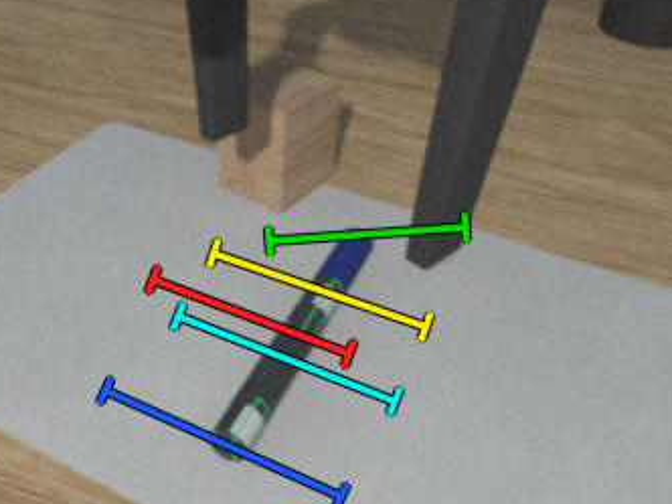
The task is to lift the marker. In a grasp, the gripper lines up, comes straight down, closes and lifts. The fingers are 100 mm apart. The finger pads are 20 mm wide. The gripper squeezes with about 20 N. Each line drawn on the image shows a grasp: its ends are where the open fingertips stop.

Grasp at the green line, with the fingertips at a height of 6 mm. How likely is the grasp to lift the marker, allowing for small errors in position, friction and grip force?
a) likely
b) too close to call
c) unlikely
c
